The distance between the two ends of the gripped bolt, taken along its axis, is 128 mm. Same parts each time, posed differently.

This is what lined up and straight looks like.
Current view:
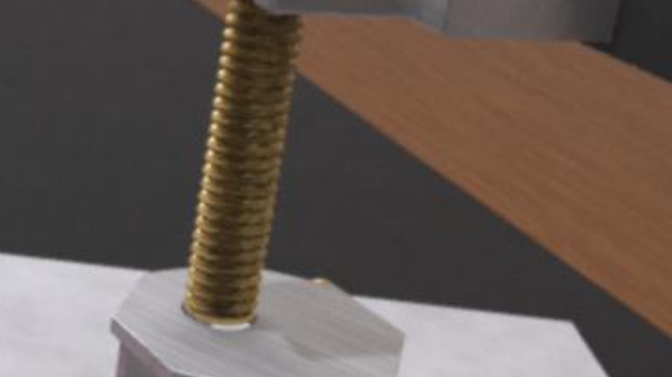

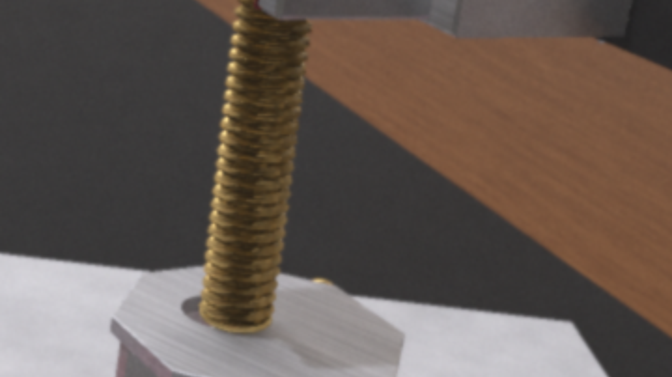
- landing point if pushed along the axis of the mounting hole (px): (235, 319)
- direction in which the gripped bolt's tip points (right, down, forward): [-0.09, 0.95, 0.30]

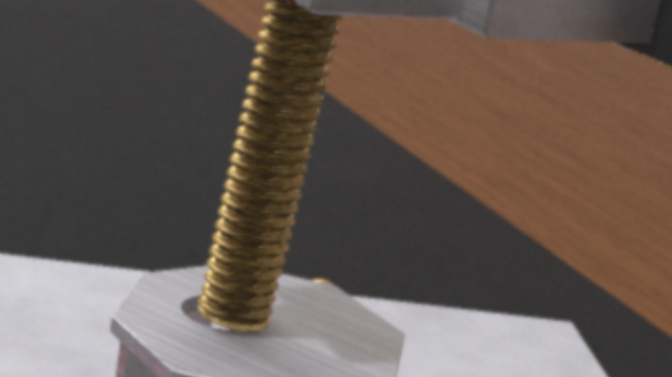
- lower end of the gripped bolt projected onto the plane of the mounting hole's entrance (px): (232, 319)
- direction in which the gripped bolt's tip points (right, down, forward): [-0.19, 0.95, 0.25]

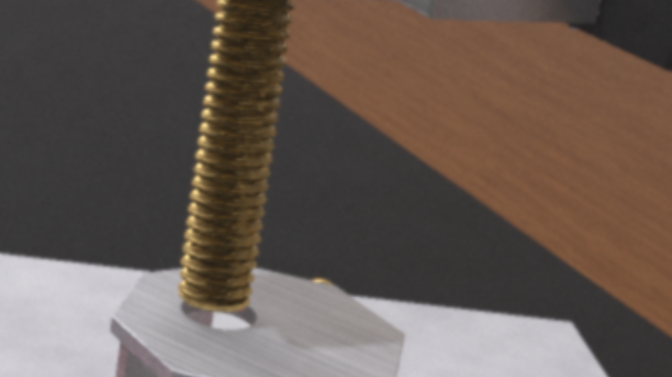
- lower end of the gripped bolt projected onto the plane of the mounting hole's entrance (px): (211, 311)
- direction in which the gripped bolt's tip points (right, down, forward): [-0.12, 0.96, 0.24]

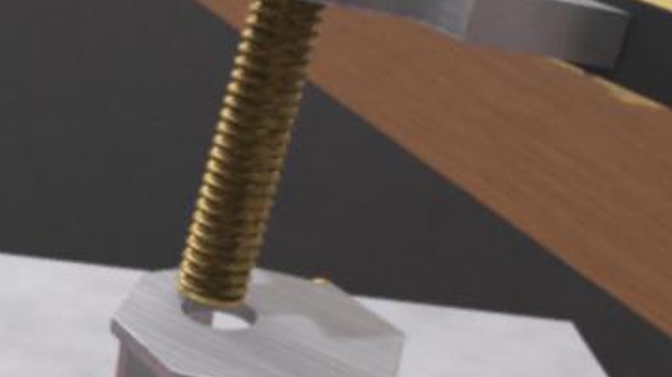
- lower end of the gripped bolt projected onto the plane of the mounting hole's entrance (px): (209, 298)
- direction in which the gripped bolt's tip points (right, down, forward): [-0.24, 0.94, 0.23]

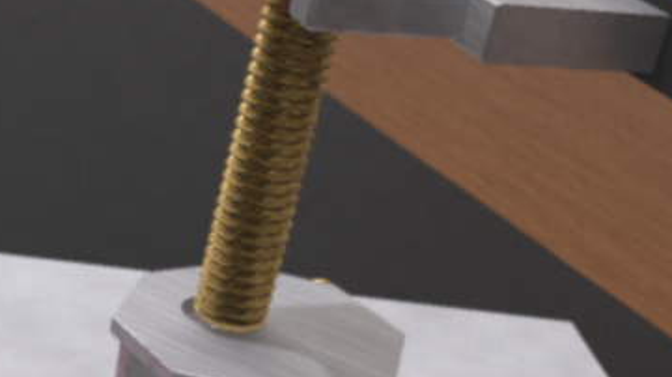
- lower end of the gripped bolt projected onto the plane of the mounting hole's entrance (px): (228, 321)
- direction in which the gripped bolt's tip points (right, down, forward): [-0.18, 0.91, 0.36]

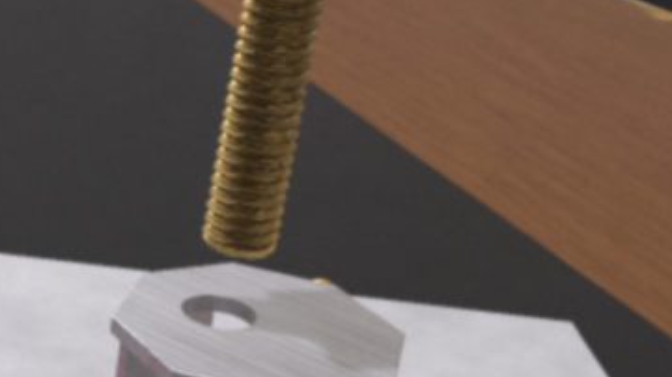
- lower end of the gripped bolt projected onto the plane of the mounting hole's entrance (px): (227, 311)
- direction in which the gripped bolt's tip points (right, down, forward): [-0.14, 0.93, 0.34]

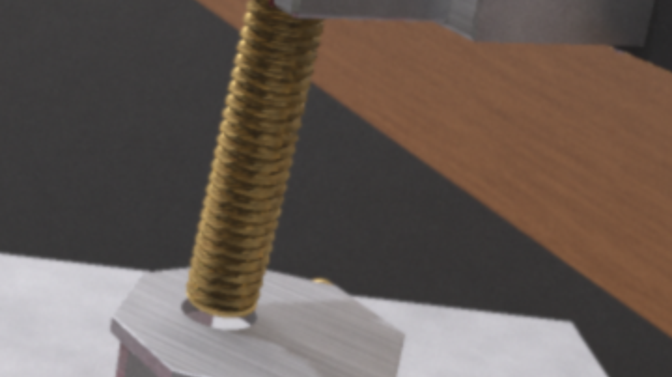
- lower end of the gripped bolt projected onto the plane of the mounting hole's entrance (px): (219, 311)
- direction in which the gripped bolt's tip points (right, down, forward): [-0.16, 0.90, 0.41]
